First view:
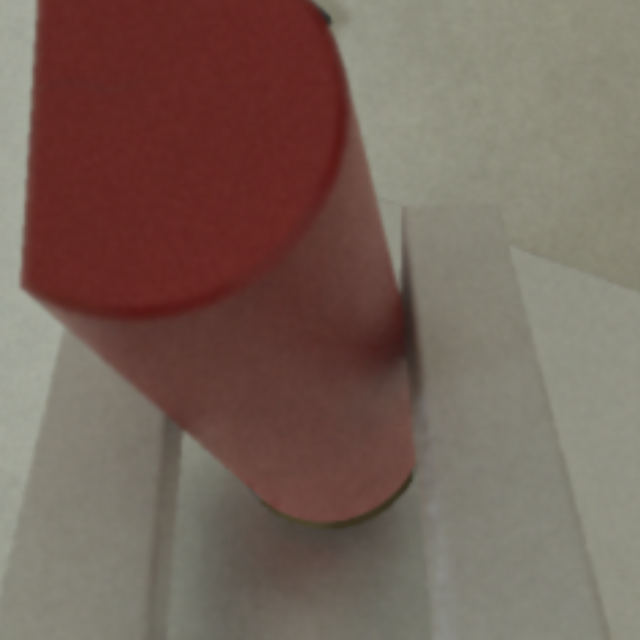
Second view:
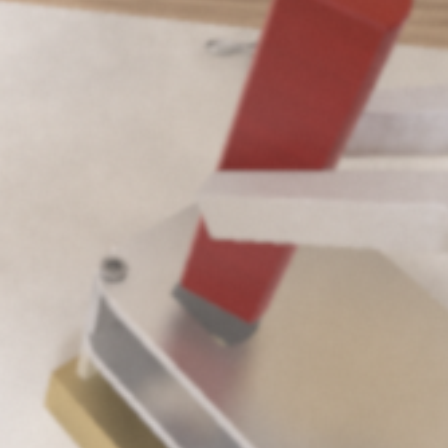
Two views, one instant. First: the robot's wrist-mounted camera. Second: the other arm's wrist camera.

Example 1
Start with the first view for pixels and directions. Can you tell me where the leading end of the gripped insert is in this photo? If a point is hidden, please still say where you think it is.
[325, 416]

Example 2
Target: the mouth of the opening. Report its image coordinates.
[326, 425]

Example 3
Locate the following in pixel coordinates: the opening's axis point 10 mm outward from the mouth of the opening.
[327, 402]

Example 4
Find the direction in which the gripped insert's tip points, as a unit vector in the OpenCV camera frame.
[0.12, 0.42, 0.90]

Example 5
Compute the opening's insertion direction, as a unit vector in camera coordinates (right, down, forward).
[0.01, 0.47, 0.88]

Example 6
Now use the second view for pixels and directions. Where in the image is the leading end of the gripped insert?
[226, 286]

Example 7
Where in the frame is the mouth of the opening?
[215, 306]

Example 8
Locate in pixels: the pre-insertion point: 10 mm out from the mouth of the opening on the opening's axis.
[225, 278]

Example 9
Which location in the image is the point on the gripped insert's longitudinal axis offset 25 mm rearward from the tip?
[252, 220]

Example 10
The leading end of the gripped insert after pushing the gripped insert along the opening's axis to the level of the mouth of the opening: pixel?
[218, 309]

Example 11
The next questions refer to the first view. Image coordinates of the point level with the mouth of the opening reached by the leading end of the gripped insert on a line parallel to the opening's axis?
[324, 433]

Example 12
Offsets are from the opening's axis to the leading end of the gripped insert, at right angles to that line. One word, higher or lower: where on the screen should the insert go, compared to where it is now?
higher

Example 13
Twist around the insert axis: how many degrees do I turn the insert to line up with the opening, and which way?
22°, clockwise

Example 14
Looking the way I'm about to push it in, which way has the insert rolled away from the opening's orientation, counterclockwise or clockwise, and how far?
Counterclockwise, 22°.

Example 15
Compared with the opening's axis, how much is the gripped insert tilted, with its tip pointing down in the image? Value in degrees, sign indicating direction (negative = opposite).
-3

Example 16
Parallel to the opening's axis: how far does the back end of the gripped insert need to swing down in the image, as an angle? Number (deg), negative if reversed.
-3

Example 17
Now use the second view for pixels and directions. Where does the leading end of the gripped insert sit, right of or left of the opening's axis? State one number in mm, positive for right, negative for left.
+0.8

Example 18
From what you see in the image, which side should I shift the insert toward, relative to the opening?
The left

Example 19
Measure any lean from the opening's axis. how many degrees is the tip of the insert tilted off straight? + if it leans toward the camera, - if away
-7°
